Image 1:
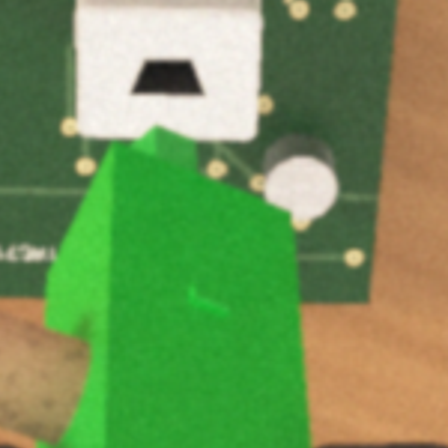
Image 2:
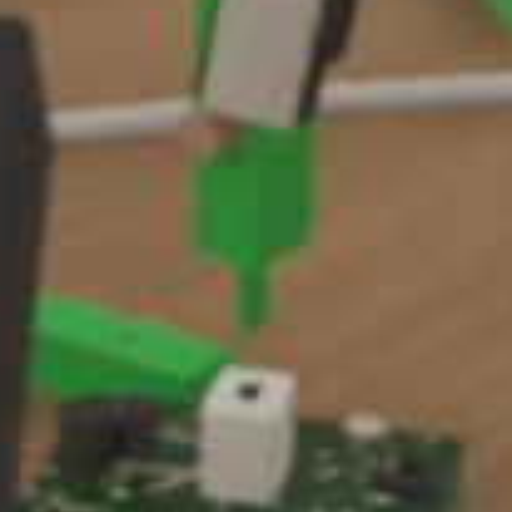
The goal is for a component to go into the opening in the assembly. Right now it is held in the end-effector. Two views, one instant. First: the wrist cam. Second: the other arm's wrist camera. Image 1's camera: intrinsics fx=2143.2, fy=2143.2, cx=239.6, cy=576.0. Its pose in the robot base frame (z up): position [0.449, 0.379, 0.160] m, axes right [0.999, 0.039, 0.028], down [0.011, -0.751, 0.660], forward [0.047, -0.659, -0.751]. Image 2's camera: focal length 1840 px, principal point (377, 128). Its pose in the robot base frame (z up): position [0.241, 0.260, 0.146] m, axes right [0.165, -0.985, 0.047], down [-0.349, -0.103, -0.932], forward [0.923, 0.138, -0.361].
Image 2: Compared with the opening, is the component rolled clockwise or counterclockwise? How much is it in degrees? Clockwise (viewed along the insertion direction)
23° clockwise
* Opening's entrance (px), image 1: (167, 77)
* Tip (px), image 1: (168, 144)
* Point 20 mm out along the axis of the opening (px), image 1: (168, 232)
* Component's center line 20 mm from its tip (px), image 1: (169, 316)
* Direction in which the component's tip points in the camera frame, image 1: [-0.03, -0.66, 0.75]
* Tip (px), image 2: (249, 328)
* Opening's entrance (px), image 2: (249, 391)
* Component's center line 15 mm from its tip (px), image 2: (251, 224)
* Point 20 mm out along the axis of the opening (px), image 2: (252, 256)
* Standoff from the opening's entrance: 9 mm
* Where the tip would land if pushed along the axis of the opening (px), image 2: (247, 391)
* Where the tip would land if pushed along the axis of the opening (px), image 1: (167, 75)
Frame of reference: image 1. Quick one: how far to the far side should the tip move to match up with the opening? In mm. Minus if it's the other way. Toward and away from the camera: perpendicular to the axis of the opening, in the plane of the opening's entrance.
0
